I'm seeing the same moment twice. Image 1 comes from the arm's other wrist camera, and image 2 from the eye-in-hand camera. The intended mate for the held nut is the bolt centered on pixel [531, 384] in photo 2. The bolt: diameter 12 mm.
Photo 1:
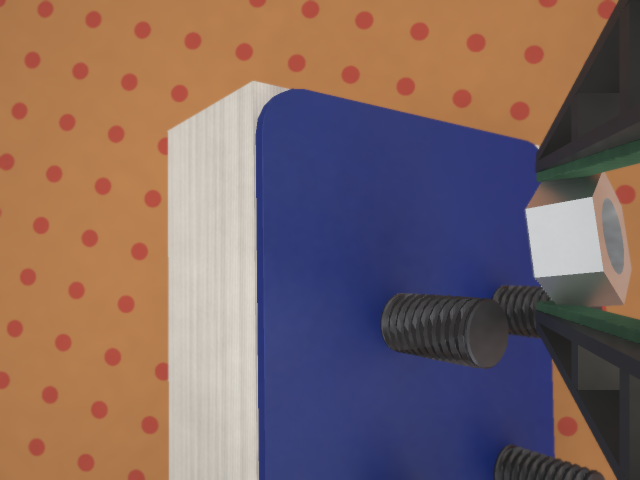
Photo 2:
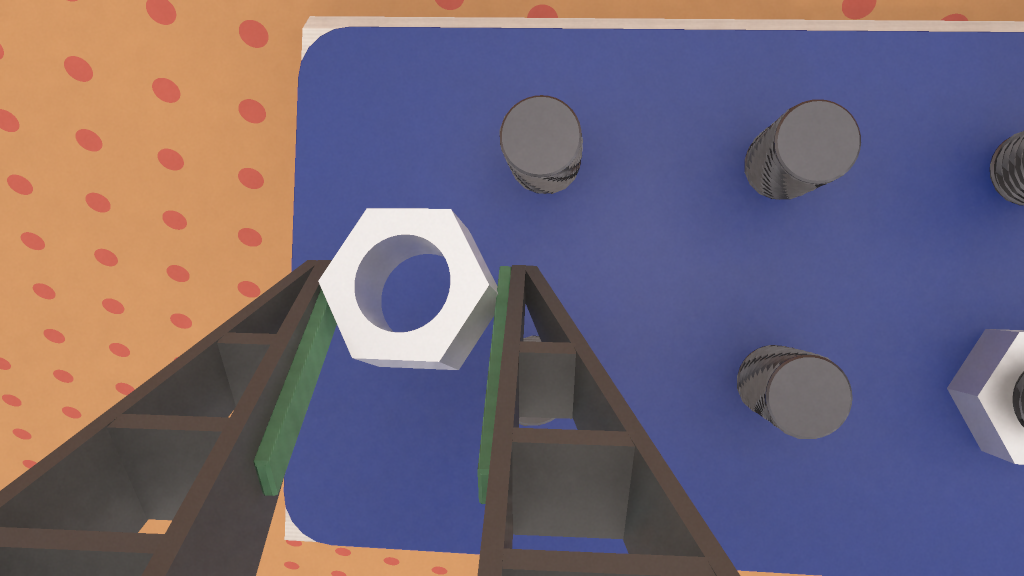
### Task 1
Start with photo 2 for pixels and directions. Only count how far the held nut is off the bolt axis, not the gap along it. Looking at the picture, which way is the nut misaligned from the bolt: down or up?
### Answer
Up

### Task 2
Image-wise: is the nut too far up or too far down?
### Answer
Too far up

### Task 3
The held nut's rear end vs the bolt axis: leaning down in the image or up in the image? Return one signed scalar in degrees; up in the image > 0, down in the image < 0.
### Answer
+11

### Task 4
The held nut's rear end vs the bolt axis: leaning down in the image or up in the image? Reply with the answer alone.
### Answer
Up

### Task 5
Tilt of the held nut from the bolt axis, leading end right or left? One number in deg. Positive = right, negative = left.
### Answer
+6

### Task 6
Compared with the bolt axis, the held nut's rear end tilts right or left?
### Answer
Left
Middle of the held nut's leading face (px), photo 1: (548, 244)
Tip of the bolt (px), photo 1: (489, 333)
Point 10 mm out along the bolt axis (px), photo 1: (546, 341)
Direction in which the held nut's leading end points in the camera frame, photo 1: [-0.74, 0.14, 0.65]
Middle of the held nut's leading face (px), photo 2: (424, 298)
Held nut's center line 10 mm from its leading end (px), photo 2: (402, 283)
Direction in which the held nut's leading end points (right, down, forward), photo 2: [0.18, 0.20, 0.96]
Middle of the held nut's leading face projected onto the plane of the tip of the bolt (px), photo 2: (430, 298)
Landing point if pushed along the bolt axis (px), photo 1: (526, 245)
